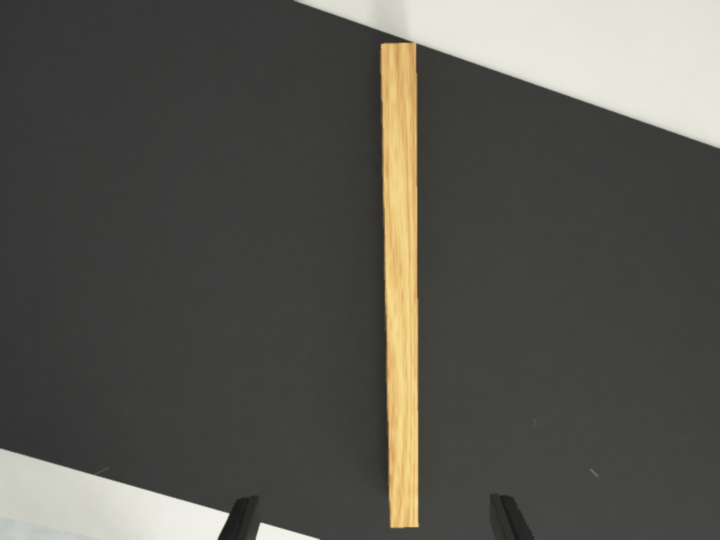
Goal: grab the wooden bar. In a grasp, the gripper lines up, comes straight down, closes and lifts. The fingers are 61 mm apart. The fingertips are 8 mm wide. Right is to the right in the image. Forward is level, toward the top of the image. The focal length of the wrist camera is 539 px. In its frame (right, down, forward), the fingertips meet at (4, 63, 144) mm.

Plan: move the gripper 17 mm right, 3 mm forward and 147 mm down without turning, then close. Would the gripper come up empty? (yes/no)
yes

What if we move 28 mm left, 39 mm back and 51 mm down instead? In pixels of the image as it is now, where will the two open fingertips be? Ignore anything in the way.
(216, 506) and (377, 505)
